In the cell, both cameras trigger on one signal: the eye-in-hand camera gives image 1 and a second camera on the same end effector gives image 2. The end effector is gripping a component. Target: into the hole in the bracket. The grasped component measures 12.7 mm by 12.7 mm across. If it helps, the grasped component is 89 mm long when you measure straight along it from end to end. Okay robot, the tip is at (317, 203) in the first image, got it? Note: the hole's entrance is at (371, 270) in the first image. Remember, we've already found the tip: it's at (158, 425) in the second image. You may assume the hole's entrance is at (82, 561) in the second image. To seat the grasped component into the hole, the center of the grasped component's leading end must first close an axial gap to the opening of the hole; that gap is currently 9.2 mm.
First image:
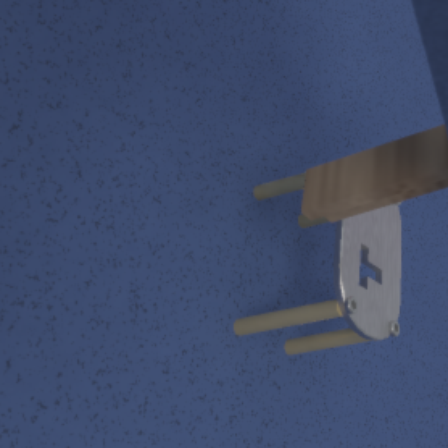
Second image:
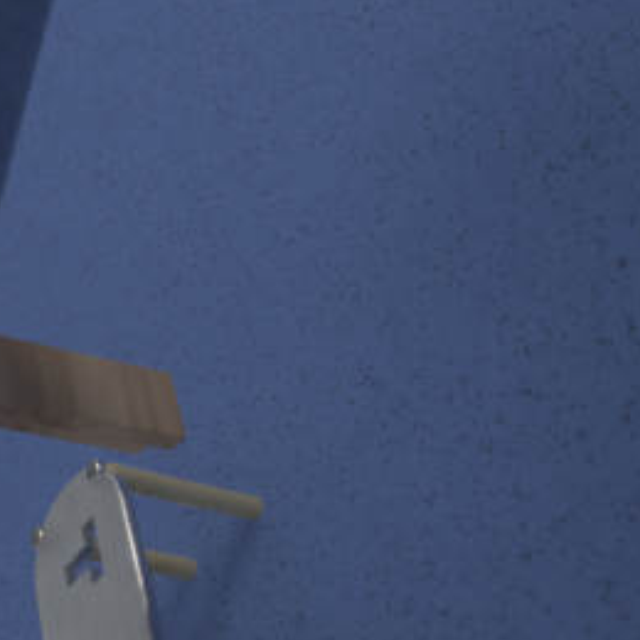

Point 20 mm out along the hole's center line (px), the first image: (430, 258)
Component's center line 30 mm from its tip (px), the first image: (423, 170)
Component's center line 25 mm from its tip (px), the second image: (27, 398)
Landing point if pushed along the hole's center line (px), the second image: (204, 436)
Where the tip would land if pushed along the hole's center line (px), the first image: (286, 211)
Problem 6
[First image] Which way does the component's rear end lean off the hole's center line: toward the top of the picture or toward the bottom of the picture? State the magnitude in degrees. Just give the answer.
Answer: Up, 3°
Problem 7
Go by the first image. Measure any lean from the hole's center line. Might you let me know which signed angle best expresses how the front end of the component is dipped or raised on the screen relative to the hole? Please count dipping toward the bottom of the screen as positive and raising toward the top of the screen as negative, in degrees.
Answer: +3°
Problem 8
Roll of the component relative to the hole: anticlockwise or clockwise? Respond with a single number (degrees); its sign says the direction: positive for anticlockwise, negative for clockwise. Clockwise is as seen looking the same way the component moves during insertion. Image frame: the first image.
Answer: -6
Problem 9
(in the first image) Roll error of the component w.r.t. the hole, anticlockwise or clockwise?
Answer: Clockwise
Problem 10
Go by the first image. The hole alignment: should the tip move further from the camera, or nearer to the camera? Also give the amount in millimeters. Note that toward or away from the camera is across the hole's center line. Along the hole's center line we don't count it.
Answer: Further, 36.9 mm
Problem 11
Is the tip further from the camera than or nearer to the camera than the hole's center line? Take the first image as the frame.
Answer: Nearer
